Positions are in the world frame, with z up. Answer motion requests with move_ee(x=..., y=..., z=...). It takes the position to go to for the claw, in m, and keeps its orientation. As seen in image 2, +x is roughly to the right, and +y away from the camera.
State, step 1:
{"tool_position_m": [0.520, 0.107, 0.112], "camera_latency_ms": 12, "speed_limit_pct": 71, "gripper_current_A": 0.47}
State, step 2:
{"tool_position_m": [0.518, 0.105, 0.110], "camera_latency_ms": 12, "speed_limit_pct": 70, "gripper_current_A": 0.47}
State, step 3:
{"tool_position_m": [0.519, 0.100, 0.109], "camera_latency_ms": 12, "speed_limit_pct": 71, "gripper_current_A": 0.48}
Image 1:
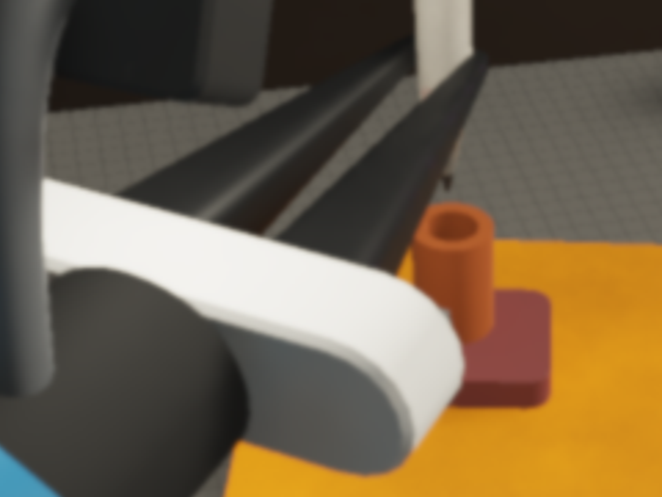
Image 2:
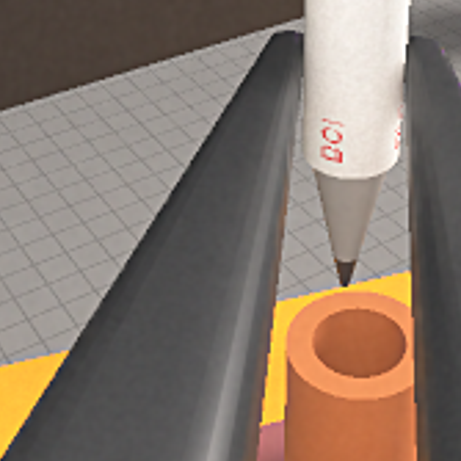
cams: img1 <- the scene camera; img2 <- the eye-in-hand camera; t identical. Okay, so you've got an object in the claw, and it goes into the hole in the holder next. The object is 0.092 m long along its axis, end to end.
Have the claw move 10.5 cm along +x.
move_ee(x=0.624, y=0.100, z=0.109)
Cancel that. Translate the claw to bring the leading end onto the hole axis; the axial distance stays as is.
move_ee(x=0.522, y=0.097, z=0.109)
